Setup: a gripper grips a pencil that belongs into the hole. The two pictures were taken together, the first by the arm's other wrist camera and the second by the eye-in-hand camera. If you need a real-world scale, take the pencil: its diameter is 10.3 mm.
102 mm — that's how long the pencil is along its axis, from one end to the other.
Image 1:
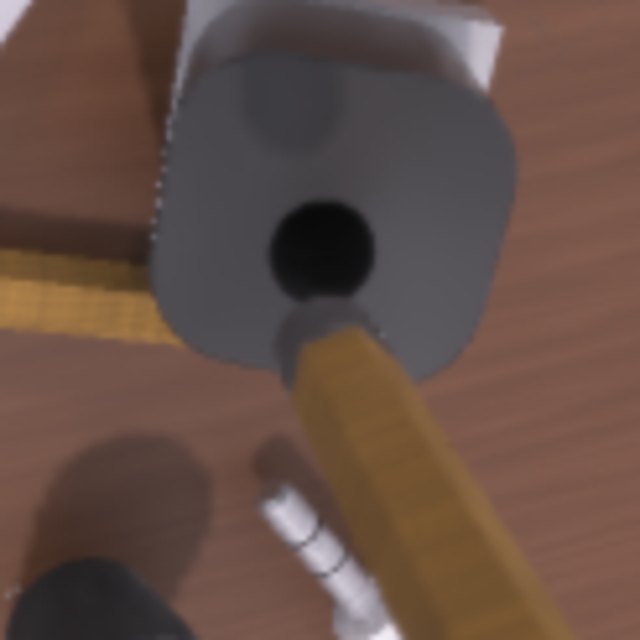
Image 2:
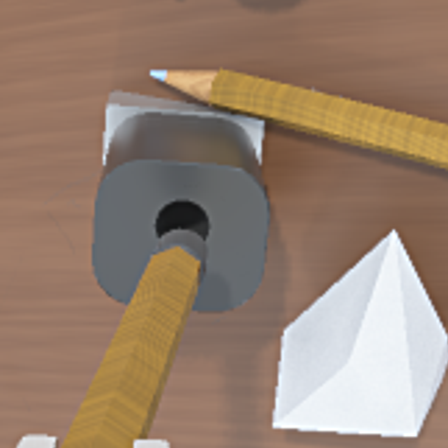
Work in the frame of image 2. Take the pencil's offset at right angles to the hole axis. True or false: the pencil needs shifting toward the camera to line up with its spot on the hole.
False
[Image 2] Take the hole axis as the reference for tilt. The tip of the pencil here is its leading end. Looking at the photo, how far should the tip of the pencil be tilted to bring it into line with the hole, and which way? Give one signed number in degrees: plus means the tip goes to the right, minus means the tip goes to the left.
-8°
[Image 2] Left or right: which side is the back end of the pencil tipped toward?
Left
